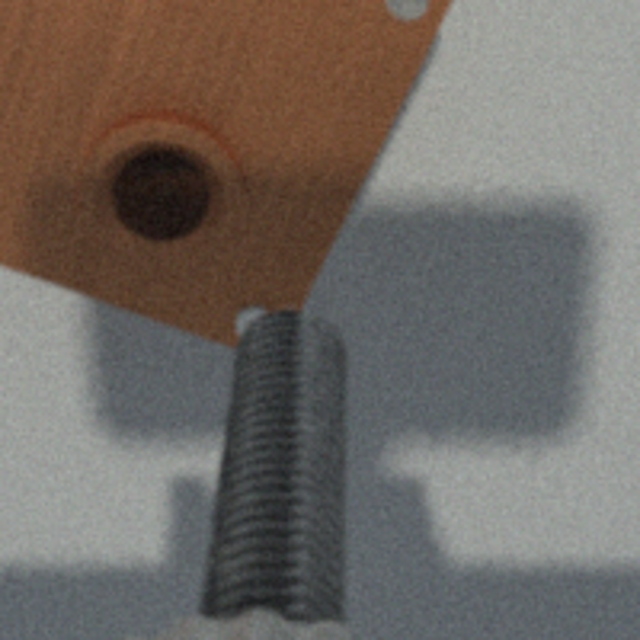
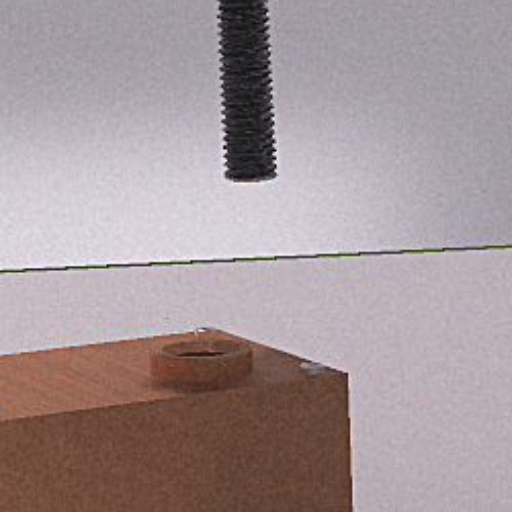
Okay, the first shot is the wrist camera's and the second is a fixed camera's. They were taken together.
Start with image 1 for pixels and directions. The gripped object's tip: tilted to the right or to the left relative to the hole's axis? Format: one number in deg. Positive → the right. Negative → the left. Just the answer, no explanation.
3
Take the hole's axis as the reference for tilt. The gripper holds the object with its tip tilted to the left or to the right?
The tip is tilted to the right.
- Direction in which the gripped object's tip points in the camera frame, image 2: [0.06, 0.99, 0.10]
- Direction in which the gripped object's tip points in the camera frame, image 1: [0.06, -0.53, 0.84]
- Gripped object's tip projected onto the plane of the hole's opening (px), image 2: (256, 337)
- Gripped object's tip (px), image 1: (291, 352)
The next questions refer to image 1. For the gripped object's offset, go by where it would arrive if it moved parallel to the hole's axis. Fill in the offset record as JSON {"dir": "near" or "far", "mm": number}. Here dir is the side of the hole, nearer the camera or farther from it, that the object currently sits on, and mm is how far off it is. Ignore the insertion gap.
{"dir": "far", "mm": 1.0}
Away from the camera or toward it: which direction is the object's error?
Away from the camera.
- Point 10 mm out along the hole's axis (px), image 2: (199, 302)
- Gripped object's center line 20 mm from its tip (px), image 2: (246, 87)
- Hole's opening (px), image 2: (201, 348)
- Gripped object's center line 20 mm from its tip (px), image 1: (282, 467)
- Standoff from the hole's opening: 35.1 mm
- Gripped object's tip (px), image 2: (251, 177)
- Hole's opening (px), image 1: (160, 203)
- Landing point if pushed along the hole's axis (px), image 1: (284, 217)
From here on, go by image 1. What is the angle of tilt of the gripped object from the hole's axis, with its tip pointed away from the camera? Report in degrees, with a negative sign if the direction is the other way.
-2
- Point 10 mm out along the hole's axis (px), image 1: (154, 235)
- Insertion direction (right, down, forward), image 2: [0.04, 1.00, 0.03]
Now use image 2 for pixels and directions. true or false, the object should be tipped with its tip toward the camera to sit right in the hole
true
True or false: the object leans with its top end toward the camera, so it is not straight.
True
